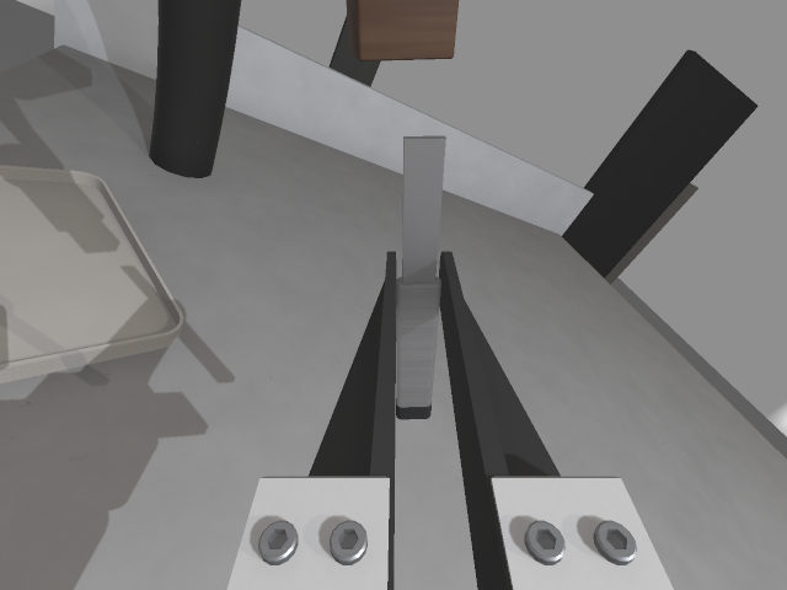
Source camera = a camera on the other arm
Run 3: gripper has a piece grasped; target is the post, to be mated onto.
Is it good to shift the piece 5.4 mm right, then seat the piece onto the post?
Not yet. Roll the piece 14° clockwise, as seen from its tail end. Then make that move, and slide it straight on.
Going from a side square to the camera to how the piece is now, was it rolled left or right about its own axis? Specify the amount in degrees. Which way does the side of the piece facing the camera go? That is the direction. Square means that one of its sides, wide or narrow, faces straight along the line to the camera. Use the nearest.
right, 16°
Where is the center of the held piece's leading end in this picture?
[400, 54]
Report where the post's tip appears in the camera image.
[424, 137]
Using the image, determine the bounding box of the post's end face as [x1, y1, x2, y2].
[403, 135, 446, 138]
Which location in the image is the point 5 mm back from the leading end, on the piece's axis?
[400, 23]
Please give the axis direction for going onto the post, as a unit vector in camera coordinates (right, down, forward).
[0.00, 0.79, 0.62]
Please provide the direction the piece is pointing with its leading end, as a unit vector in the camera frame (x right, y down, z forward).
[-0.02, 0.78, 0.63]
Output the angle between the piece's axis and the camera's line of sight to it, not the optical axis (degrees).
81°
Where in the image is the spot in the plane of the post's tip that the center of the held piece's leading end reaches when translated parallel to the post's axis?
[399, 136]
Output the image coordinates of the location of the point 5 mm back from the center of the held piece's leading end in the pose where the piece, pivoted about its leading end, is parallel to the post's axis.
[400, 23]
